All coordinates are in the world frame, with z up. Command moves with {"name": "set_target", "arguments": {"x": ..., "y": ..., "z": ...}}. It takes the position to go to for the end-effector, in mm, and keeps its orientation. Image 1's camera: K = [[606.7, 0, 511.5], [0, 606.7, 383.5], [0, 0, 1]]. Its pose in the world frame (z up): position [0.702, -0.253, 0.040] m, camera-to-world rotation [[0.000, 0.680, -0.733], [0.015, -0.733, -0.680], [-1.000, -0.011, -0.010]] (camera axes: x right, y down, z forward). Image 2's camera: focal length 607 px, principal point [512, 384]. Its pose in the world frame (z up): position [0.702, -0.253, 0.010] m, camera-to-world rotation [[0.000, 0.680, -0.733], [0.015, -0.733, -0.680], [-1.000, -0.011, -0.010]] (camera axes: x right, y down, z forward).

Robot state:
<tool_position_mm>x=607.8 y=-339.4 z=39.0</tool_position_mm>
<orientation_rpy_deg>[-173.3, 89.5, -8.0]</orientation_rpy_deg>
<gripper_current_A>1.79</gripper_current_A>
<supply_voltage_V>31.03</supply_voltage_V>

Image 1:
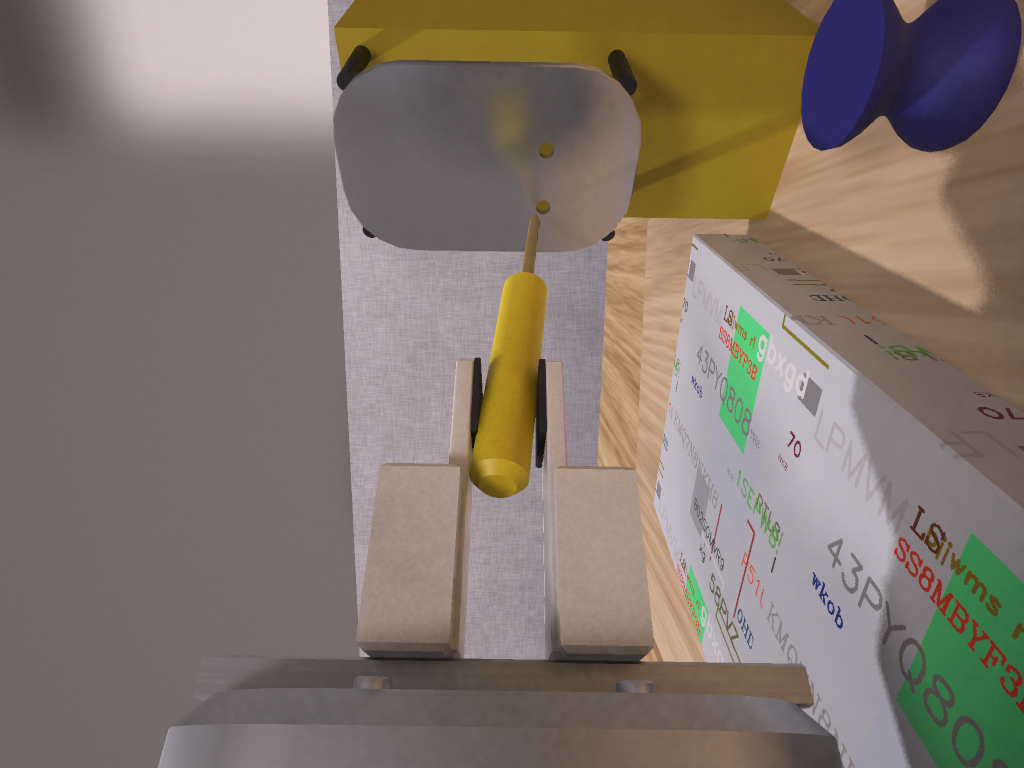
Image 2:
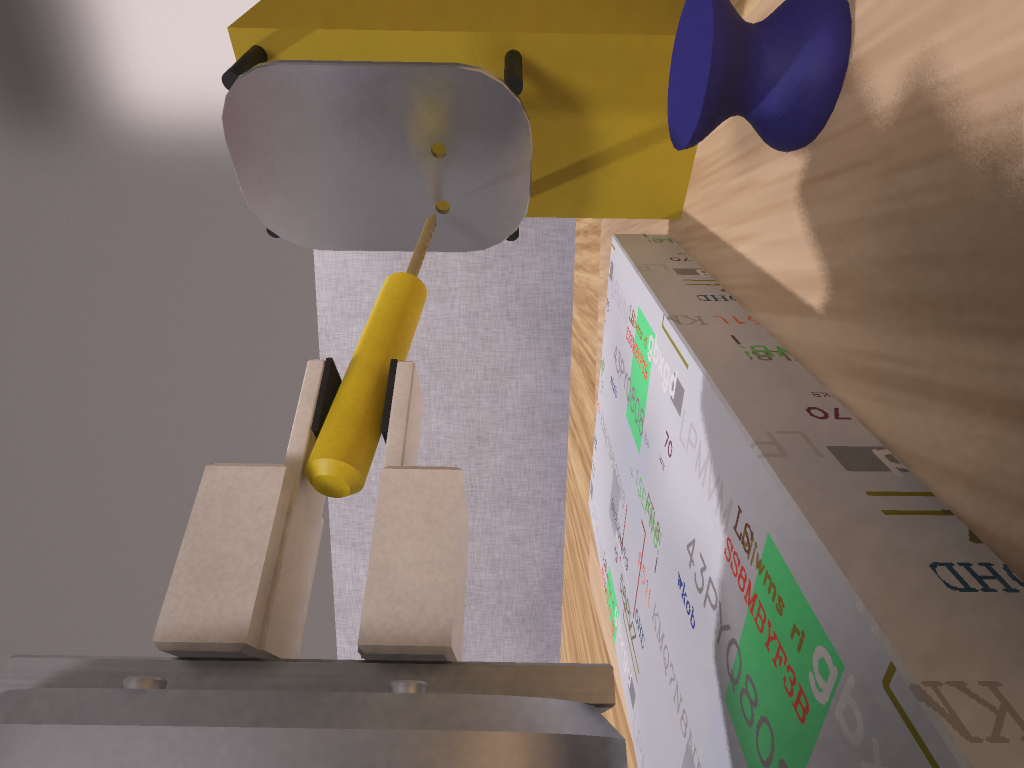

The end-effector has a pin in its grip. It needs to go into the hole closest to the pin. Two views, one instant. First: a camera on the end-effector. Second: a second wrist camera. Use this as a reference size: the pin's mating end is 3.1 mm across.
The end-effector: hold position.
{"name": "set_target", "arguments": {"x": 607.8, "y": -339.4, "z": 39.0}}

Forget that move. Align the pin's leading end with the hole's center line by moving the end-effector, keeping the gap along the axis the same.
{"name": "set_target", "arguments": {"x": 607.8, "y": -338.8, "z": 36.8}}
